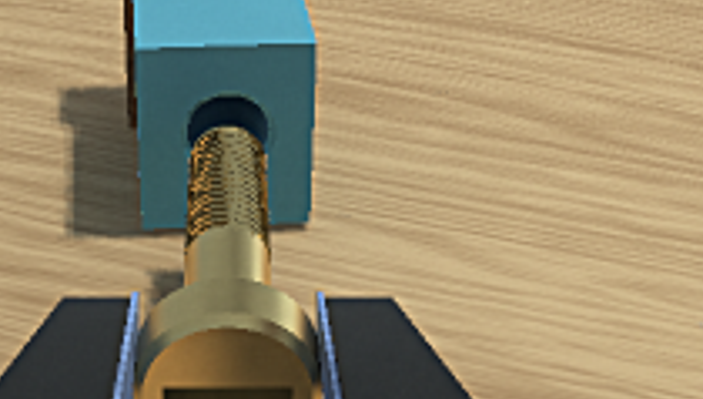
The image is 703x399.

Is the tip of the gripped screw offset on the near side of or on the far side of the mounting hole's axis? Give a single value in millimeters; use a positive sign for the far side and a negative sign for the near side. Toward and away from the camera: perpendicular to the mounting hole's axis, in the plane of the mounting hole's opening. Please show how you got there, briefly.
Leading end at x=227, y=158, mounting hole at x=228, y=134
Gap along the axis ≈ 8.7 mm
Pushed straight in, it lands at x=222, y=125
Its miss has a component of 10.1 px to the near side
Scale that way ≈ 6.47 px/mm
Offset = 10.1 / 6.47 = 1.6 mm
Final answer: -1.6
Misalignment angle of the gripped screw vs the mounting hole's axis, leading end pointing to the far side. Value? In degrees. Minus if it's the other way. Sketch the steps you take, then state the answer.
If it were straight, the gripped screw would be seen about 31° from end-on
It's seen about 28° from end-on
Its tail end leans 31 - 28 = 3° to the near side, so its leading end points to the far side
Final answer: 3
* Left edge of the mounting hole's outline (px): x=187, y=140
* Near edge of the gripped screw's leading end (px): x=222, y=125
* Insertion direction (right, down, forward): [-0.08, -0.61, 0.79]
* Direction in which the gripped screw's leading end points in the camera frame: [0.00, -0.58, 0.81]
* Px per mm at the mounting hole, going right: 7.4
